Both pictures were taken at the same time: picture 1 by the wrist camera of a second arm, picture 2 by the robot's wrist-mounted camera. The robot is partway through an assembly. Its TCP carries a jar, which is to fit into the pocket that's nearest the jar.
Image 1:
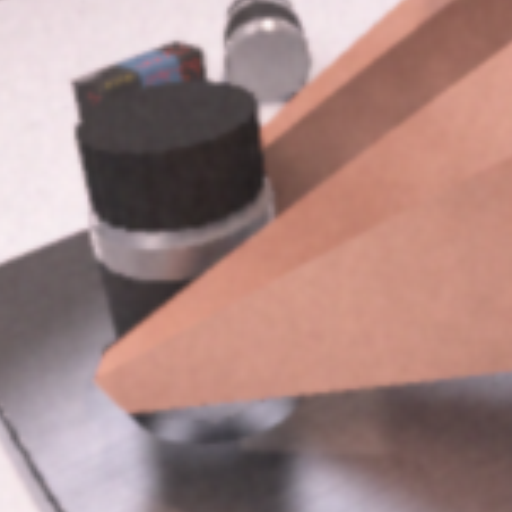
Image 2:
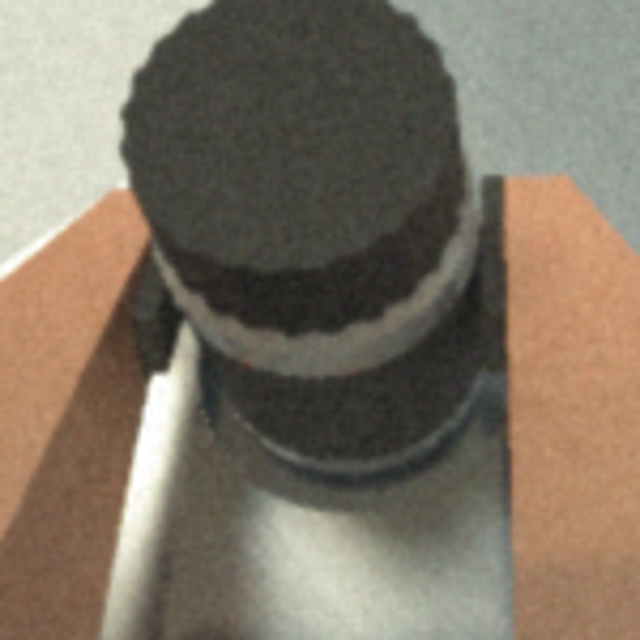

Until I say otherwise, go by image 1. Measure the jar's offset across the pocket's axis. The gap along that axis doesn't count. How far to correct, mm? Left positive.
-1.1 mm
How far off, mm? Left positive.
1.1 mm
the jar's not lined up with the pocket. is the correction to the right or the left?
to the right
